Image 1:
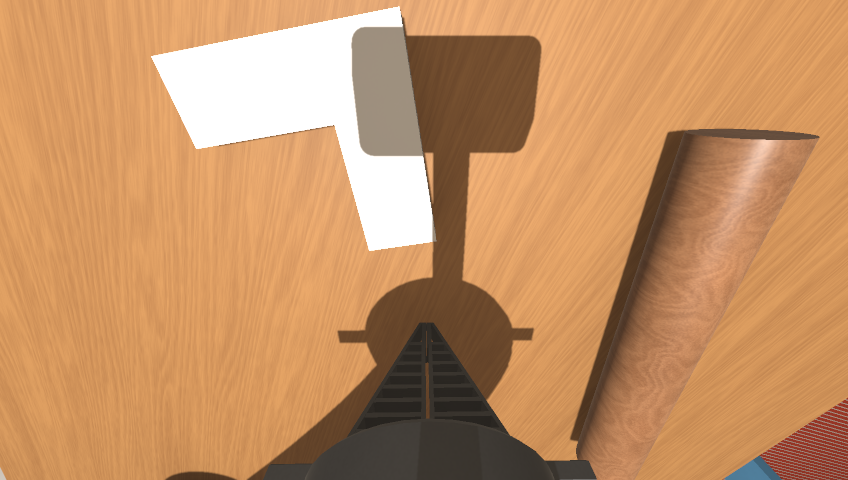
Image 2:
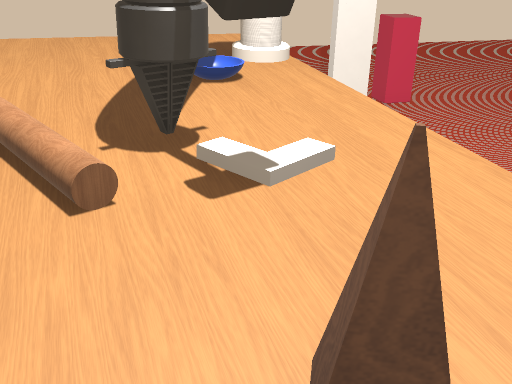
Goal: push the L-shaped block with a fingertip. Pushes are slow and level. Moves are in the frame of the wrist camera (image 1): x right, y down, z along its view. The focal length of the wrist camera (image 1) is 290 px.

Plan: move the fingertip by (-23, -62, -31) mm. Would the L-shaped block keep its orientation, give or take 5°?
Yes.
